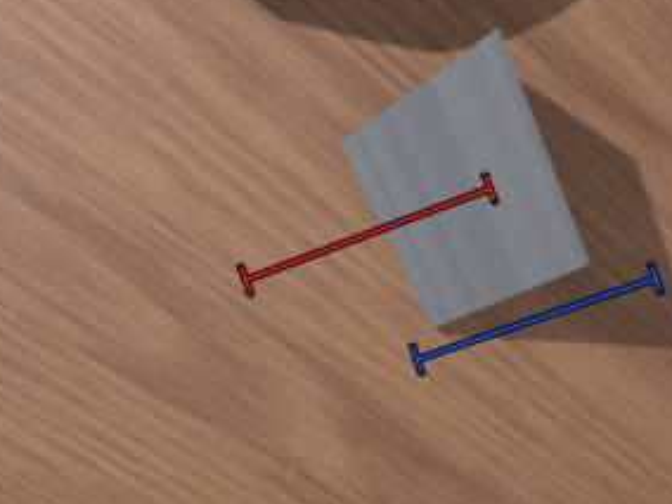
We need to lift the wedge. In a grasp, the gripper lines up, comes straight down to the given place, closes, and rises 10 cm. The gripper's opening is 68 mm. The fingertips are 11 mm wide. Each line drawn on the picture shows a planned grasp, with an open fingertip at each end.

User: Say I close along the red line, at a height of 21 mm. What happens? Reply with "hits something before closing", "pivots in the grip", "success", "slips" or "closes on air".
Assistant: hits something before closing
